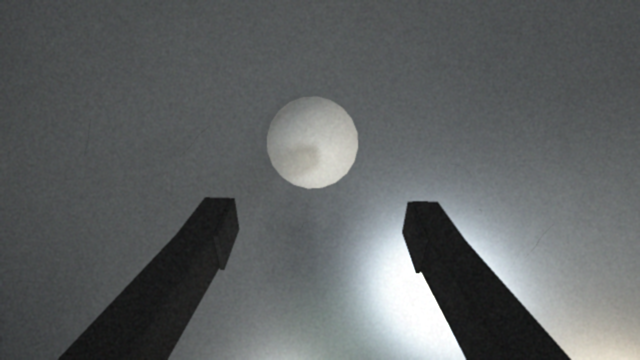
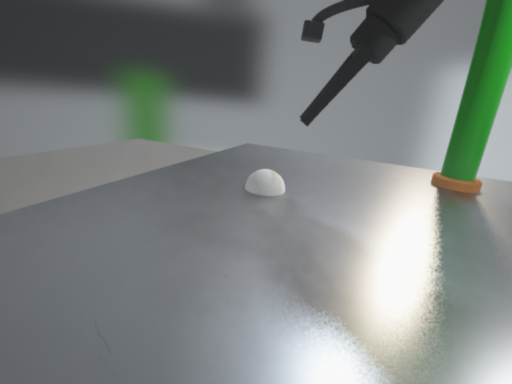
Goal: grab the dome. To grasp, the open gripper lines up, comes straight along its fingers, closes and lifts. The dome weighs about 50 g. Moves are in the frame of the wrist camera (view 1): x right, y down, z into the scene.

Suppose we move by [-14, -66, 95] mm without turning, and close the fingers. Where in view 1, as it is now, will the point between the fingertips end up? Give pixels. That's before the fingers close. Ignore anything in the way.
[299, 101]

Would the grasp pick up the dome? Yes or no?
No
